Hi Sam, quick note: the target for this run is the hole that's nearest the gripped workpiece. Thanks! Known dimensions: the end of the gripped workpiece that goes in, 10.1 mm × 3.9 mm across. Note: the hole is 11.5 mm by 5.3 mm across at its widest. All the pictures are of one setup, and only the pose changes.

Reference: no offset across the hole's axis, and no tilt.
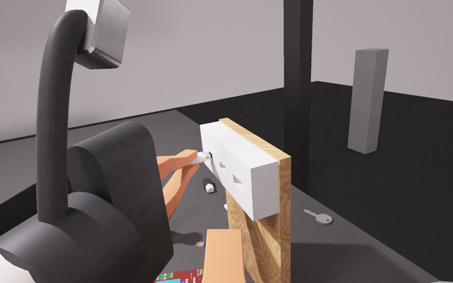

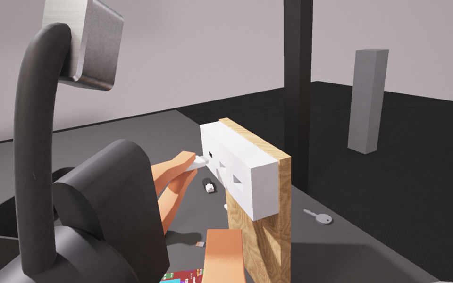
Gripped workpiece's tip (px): (205, 159)
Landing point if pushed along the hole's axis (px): (213, 157)
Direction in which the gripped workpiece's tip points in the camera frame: [0.75, -0.17, 0.63]
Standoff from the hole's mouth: 8.6 mm

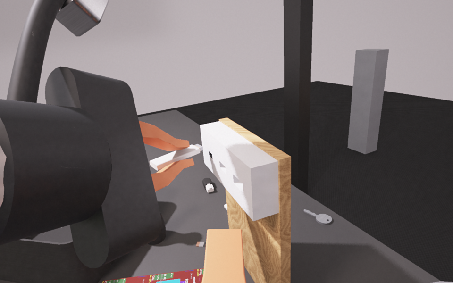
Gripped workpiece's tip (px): (200, 146)
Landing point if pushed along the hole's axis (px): (207, 145)
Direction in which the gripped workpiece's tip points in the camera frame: [0.76, -0.32, 0.56]
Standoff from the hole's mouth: 8.1 mm

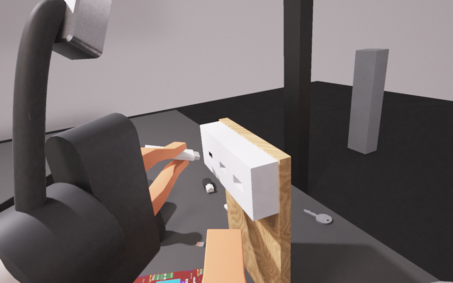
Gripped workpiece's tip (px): (198, 155)
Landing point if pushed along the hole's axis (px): (209, 153)
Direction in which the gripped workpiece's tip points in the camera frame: [0.93, 0.11, 0.35]
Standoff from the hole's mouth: 11.9 mm
